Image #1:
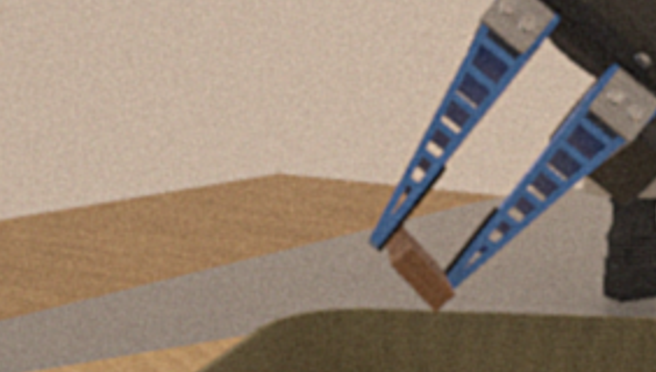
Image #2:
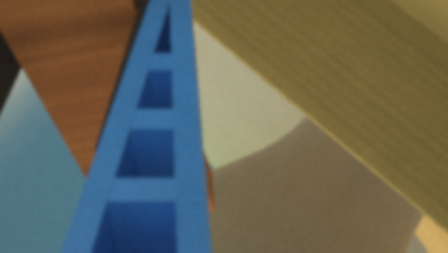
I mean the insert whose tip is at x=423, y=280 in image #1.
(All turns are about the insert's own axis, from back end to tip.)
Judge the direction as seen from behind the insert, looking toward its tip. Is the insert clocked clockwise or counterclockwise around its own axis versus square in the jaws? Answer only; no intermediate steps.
Counterclockwise
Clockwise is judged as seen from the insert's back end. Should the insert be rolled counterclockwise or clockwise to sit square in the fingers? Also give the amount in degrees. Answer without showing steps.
9 degrees clockwise
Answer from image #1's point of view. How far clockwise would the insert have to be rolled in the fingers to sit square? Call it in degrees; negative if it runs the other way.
-9
